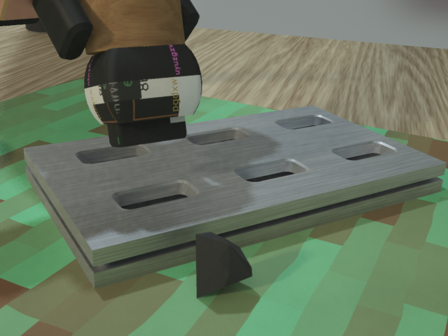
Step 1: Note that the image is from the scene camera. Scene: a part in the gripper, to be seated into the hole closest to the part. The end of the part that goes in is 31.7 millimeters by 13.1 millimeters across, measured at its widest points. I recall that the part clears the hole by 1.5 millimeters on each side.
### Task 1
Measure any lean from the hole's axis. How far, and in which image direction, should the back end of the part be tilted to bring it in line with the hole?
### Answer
6.4° to the right
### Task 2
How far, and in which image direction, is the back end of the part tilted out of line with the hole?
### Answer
6.4° to the left
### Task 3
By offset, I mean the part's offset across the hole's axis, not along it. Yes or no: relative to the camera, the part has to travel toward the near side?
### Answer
Yes
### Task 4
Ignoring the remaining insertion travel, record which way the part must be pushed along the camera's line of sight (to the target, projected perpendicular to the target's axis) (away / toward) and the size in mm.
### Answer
Toward, 5 mm
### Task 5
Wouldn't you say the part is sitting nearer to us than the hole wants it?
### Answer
No
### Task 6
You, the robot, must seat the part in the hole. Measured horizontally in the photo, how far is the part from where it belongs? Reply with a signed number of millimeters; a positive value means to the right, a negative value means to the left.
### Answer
-3 mm
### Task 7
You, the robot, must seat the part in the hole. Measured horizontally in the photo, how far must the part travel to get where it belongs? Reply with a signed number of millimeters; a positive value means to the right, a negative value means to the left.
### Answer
+3 mm
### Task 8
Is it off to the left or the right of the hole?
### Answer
left
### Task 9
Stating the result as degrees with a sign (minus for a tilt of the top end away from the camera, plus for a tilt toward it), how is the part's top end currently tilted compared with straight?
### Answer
-16.8°
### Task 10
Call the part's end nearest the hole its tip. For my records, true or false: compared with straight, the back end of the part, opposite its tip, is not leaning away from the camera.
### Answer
False
